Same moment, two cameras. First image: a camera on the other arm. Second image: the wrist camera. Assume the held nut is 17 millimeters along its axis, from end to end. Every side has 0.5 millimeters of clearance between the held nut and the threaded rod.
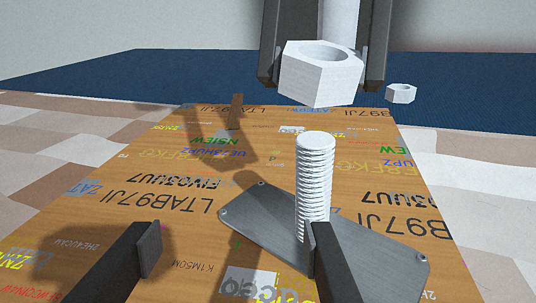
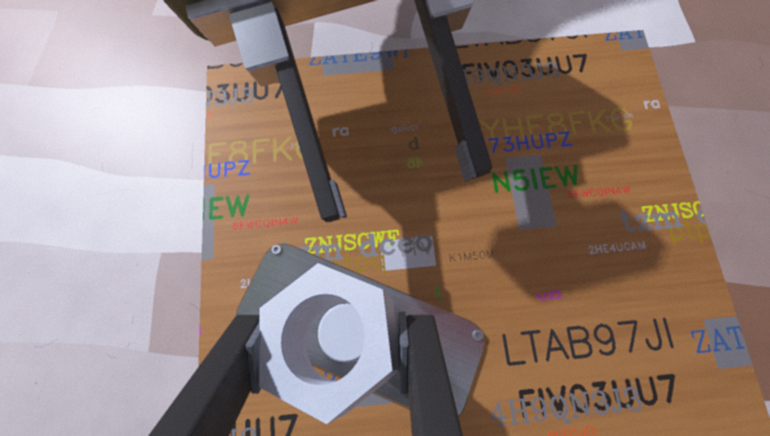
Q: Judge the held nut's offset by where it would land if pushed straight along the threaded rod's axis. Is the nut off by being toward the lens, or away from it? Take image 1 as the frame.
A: Away from the lens, 2 mm.
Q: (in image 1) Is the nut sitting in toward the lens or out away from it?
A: out
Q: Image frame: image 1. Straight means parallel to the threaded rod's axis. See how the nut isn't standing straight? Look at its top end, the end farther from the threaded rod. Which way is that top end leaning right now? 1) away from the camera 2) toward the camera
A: 2
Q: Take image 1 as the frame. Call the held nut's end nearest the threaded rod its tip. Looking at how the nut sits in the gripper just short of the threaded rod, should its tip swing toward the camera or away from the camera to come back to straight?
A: Its tip should swing 7° toward the camera.
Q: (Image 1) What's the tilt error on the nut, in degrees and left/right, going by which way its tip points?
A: 9° left
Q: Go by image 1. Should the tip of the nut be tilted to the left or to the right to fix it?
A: The tip should be tilted to the right.
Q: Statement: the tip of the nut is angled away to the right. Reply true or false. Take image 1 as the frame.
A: false
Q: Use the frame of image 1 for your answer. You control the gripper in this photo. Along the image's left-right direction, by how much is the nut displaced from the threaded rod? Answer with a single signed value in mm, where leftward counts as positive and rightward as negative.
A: +1 mm
